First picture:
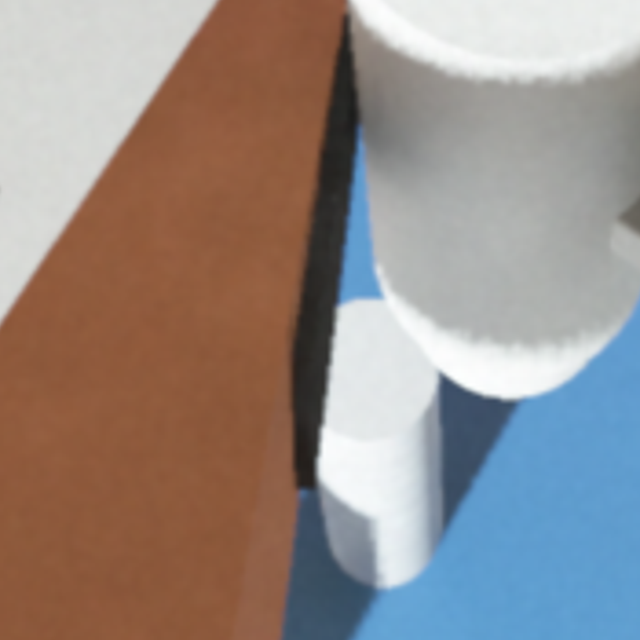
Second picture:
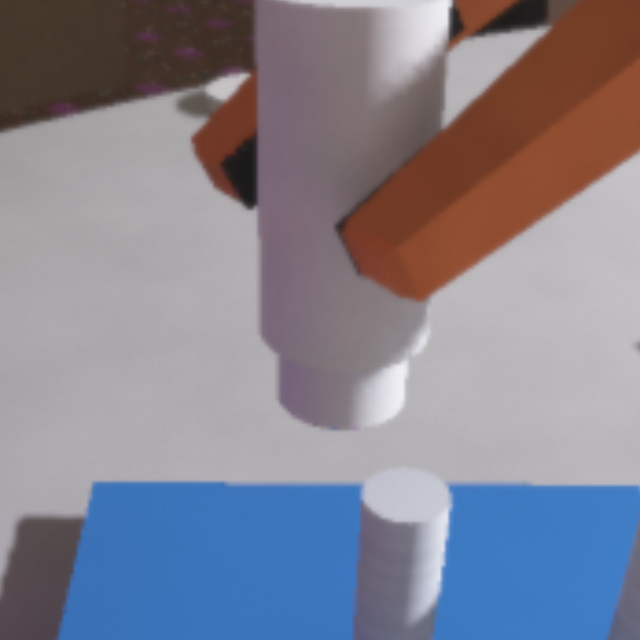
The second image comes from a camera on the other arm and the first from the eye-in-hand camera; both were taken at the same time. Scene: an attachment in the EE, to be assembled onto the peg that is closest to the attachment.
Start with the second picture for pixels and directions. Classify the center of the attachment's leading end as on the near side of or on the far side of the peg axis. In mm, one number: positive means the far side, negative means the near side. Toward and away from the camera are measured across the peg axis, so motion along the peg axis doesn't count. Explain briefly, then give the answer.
The second picture: bottom at [340, 395], peg at [406, 494]
The first picture: bottom at [508, 290], peg at [369, 368]
Let g be the gap along the axis, d the offset away from the second picture's camera, and s the offset to the right in the second picture
s ≈ -8.3 mm
In the second picture it looks 10.6 mm out along the axis: 0.79 g + 0.61 d + 0.03 s = 10.6
In the first picture it looks 3.6 mm out along the axis: 0.36 g - 0.71 d - 0.6 s = 3.6
Solving: g = 8.8 mm, d = 6.4 mm
So: 6.4
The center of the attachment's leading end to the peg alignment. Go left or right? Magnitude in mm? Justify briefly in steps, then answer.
Bottom at [340, 395], peg at [406, 494]
Gap along the axis ≈ 8.7 mm
Pushed straight on, it lands at [338, 457]
Its miss has a component of 70.7 px left
Scale that way ≈ 8.55 px/mm
Offset = 70.7 / 8.55 = 8.3 mm
So: 8.3 mm right
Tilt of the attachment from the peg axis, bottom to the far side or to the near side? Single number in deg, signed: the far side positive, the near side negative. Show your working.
If it were straight, the attachment would be seen about 57° from end-on
It's seen about 57° from end-on
Its tail end leans 57 - 57 = 0°
So: 0
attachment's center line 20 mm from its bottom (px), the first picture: [514, 154]
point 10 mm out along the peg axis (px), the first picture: [363, 310]
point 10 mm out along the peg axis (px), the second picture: [412, 422]
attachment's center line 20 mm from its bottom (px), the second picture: [346, 236]
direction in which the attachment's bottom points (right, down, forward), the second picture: [0.04, 0.81, 0.59]
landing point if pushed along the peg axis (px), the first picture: [506, 340]
